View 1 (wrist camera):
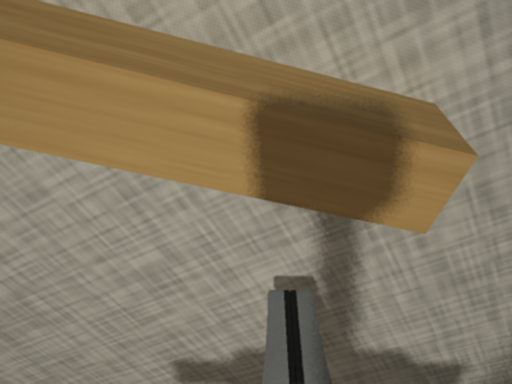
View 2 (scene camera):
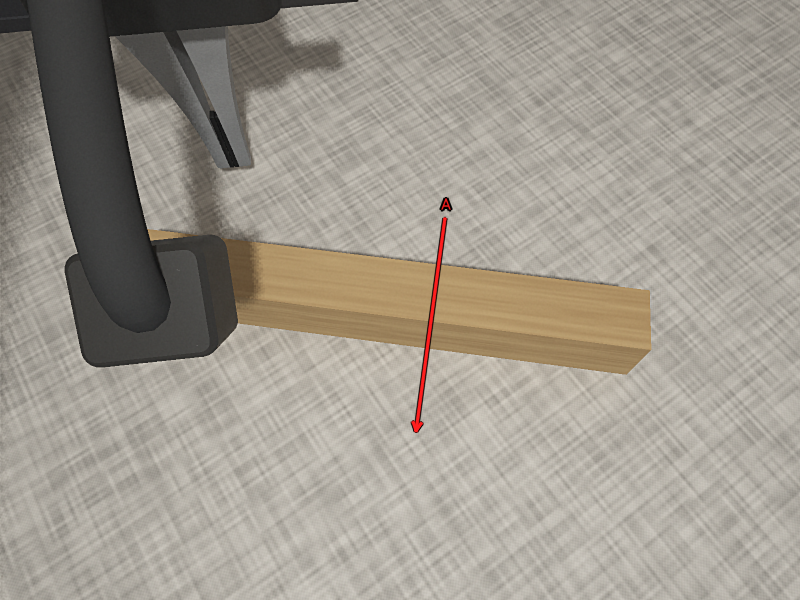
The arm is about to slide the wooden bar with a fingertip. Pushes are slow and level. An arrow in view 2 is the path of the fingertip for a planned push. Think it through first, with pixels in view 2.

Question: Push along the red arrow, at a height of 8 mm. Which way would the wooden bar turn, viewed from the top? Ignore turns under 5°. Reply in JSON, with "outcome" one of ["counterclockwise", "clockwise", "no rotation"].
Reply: Center of mass: (386, 301)
Path: (444, 218) to (416, 430)
Looking along the push, its line passes 20 mm left of the center of mass.
Pushing on the left turns it clockwise.
Answer: {"outcome": "clockwise"}
